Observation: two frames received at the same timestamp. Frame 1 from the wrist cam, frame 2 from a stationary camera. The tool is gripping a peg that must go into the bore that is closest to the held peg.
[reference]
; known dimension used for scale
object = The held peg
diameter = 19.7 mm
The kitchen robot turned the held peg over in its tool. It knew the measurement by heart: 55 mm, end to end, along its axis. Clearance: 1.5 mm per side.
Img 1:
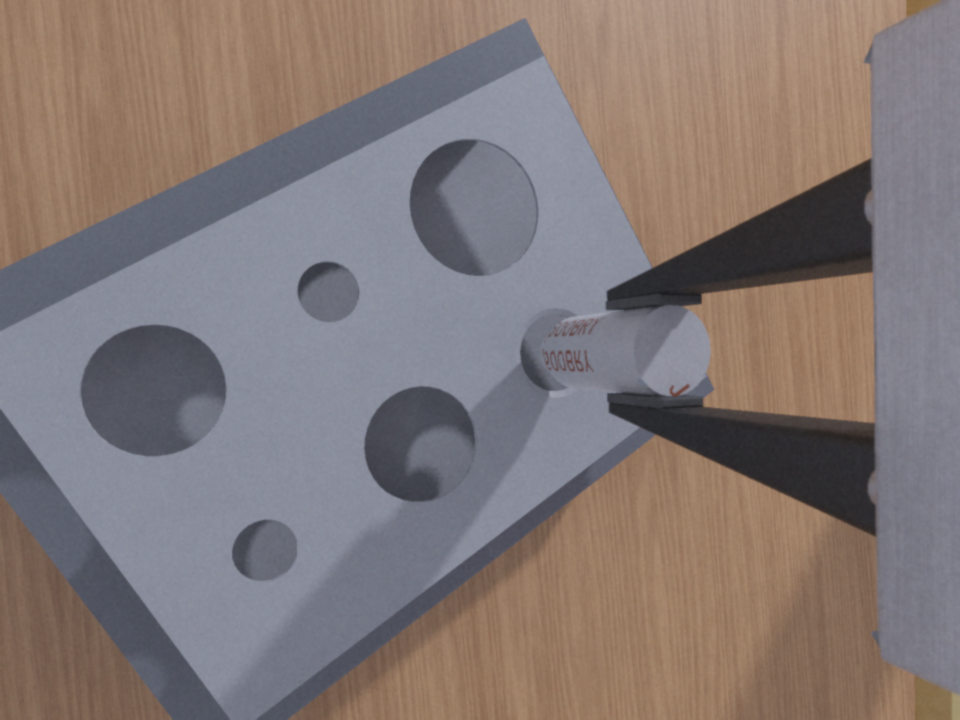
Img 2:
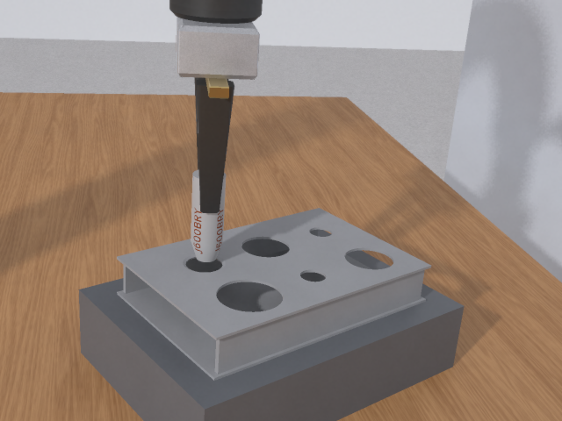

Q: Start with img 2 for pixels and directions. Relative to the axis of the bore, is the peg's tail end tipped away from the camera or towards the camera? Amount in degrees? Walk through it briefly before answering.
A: Tip at (206, 257)
20 mm back along its center line: (207, 228)
If it were straight, that would be at (207, 228)
The difference has a component of 0.0 px towards the camera
At about 0.67 px/mm, that's 0.0 / 0.67 = 0.0 mm
Its tail end leans asin(0.0 / 20) = 0° that way
Final answer: 0°
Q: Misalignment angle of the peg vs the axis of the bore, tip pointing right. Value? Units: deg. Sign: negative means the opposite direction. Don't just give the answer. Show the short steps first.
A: Tip at (206, 257)
20 mm back along its center line: (207, 228)
If it were straight, that would be at (207, 228)
The difference has a component of 0.0 px left
At about 1.65 px/mm, that's 0.0 / 1.65 = 0.0 mm
Its tail end leans asin(0.0 / 20) = 0° that way
Final answer: 0
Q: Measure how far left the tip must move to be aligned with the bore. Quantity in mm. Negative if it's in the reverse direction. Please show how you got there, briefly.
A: Tip at (206, 257), bore at (204, 262)
Gap along the axis ≈ 3.4 mm
Pushed straight in, it lands at (206, 262)
Its miss has a component of 1.8 px right
Scale that way ≈ 1.62 px/mm
Offset = 1.8 / 1.62 = 1.1 mm
Final answer: +1.1
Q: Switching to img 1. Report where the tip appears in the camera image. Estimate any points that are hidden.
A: (558, 353)
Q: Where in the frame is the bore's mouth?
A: (556, 352)
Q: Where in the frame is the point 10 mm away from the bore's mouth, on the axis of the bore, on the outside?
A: (572, 352)
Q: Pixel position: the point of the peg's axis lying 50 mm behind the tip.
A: (659, 350)
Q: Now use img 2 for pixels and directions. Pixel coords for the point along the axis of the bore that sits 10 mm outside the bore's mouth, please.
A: (204, 248)
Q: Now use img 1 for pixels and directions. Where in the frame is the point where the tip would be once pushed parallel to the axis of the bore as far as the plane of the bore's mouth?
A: (553, 353)
